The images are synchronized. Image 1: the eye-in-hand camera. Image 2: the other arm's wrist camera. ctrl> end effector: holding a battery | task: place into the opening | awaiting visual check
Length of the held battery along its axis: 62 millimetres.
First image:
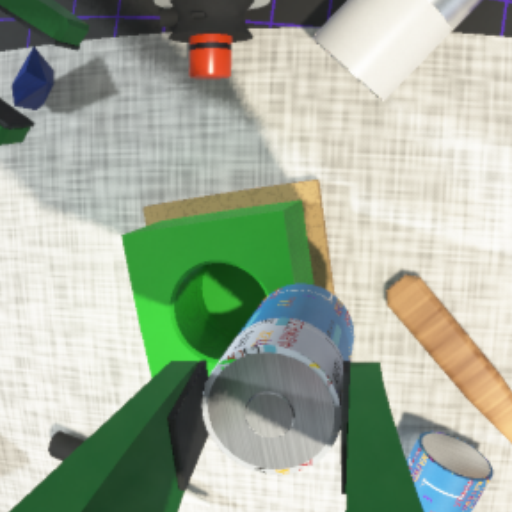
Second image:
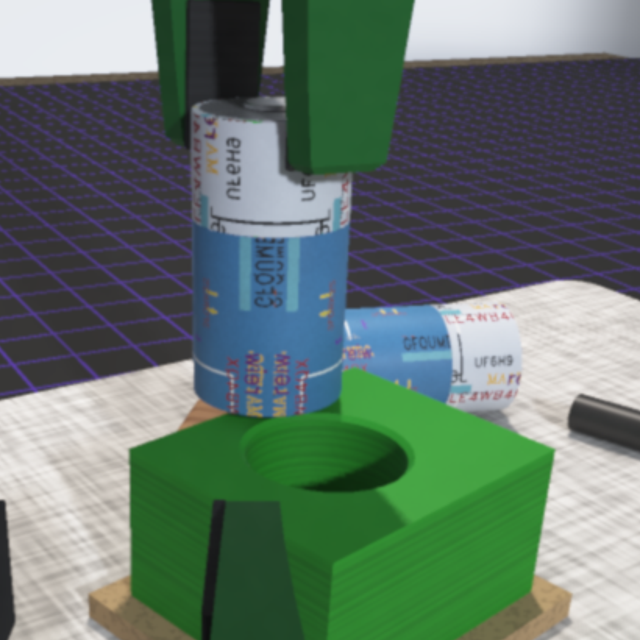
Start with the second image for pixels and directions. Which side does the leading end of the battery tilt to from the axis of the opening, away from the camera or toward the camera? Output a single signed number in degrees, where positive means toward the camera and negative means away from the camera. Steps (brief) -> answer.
Leading end at (267, 388)
50 mm back along its center line: (271, 163)
If it were straight, that would be at (277, 164)
The difference has a component of 1.5 px away from the camera
At about 1.13 px/mm, that's 1.5 / 1.13 = 1.3 mm
Its rear end leans asin(1.3 / 50) = 1° that way, so its leading end points toward the camera
Answer: 1
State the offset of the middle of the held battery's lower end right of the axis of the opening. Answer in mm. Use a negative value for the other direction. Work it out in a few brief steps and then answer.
Leading end at (267, 388), opening at (326, 450)
Gap along the axis ≈ 1.9 mm
Pushed straight in, it lands at (267, 396)
Its miss has a component of 62.8 px left
Scale that way ≈ 4.67 px/mm
Offset = 62.8 / 4.67 = 13.4 mm
Answer: -13.4
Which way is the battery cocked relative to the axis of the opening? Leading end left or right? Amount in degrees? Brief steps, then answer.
Leading end at (267, 388)
50 mm back along its center line: (271, 163)
If it were straight, that would be at (277, 164)
The difference has a component of 6.1 px left
At about 4.88 px/mm, that's 6.1 / 4.88 = 1.2 mm
Its rear end leans asin(1.2 / 50) = 1° that way, so its leading end points right
Answer: 1° right
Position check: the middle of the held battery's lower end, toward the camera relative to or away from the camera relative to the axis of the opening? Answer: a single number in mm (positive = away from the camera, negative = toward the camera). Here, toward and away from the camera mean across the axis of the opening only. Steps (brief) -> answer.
The second image: leading end at (267, 388), opening at (326, 450)
The first image: leading end at (302, 333), opening at (220, 313)
Let g be the gap along the axis, d the offset away from the second image's camera, and s the offset to the right in the second image
s ≈ -13.4 mm
In the second image it looks 12.7 mm out along the axis: 0.89 g + 0.45 d + 0.01 s = 12.7
In the first image it looks 22.8 mm across the axis (down is positive): 0.99 d + 0.14 s = 22.8
Solving: g = 1.8 mm, d = 24.9 mm
Answer: 24.9
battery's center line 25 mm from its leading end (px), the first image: (291, 360)
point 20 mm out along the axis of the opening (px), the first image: (201, 331)
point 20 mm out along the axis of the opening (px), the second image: (333, 359)
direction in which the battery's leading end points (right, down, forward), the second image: [-0.02, 0.91, 0.42]
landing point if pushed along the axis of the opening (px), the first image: (303, 331)
